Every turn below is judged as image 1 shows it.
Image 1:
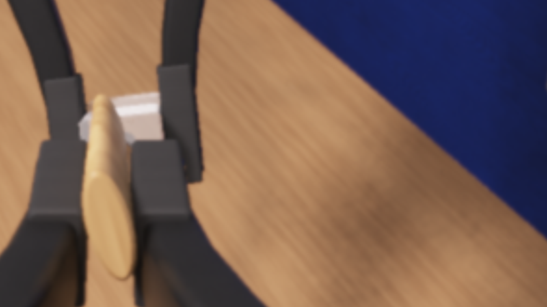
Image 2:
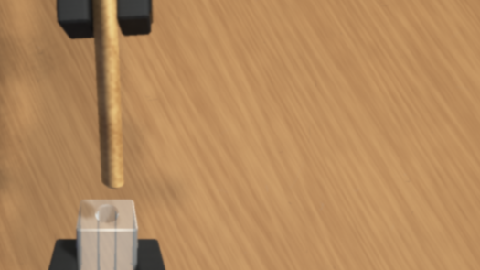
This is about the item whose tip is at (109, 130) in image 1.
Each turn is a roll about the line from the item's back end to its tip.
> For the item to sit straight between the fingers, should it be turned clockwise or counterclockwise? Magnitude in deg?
clockwise, 15 degrees

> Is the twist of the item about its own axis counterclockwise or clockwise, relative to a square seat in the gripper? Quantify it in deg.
counterclockwise, 15 degrees

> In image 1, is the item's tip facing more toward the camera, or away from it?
away
